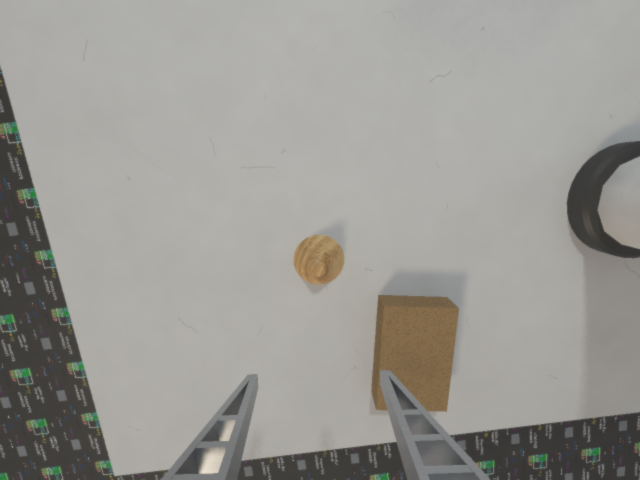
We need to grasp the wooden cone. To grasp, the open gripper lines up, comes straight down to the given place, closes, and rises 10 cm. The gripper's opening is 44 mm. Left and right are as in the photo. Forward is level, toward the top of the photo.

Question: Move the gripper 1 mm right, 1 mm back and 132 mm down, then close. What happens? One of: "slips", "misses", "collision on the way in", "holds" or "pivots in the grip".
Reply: misses

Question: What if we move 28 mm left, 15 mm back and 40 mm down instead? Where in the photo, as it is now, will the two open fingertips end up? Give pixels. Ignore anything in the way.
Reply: (213, 360) and (306, 358)
